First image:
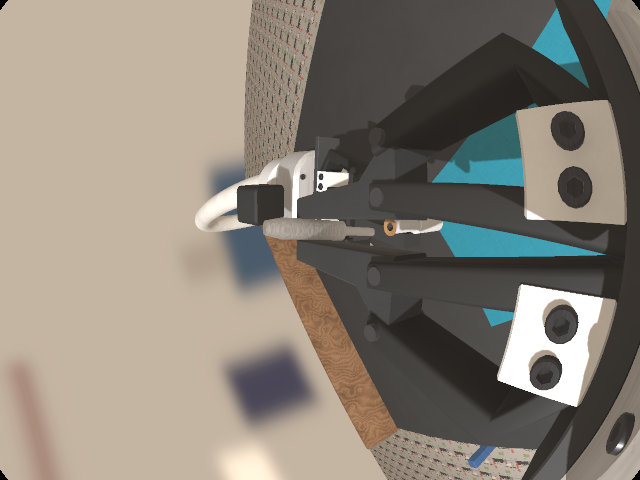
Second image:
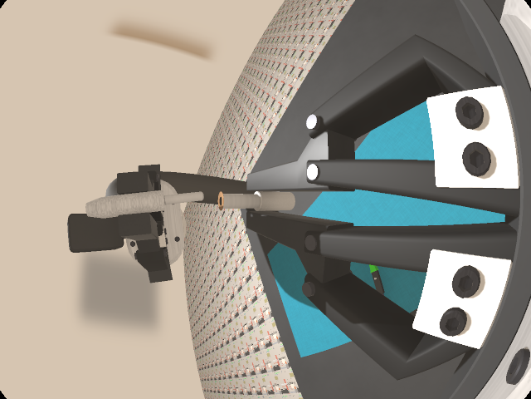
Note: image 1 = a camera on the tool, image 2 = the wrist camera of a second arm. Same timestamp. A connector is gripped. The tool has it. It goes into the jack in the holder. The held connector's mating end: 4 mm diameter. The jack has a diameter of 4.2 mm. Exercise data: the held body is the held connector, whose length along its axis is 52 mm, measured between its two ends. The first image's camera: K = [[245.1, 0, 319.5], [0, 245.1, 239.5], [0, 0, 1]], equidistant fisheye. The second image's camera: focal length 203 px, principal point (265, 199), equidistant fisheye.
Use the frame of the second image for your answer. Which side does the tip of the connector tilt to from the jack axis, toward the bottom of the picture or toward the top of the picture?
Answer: Up
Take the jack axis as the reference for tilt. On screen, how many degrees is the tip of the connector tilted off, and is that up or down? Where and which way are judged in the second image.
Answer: 6.4°, up
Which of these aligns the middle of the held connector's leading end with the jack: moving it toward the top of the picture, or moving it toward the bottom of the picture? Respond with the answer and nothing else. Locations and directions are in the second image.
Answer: Down
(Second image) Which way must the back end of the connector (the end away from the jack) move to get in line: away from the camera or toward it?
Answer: Away from the camera
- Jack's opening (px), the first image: (390, 226)
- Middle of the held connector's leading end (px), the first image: (373, 232)
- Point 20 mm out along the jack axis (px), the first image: (358, 230)
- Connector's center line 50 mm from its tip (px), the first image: (270, 227)
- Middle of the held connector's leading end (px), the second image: (203, 195)
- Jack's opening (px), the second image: (220, 201)
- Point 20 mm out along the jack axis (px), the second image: (178, 201)
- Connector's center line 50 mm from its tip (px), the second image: (92, 208)
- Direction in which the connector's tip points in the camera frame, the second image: [0.84, -0.11, 0.53]
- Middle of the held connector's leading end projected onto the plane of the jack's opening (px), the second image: (222, 196)
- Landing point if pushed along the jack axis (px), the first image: (386, 230)
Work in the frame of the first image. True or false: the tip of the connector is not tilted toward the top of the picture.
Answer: True
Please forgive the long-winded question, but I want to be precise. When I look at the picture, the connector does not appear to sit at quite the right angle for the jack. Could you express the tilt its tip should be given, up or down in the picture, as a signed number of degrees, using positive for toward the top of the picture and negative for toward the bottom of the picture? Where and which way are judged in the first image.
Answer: +6.9°
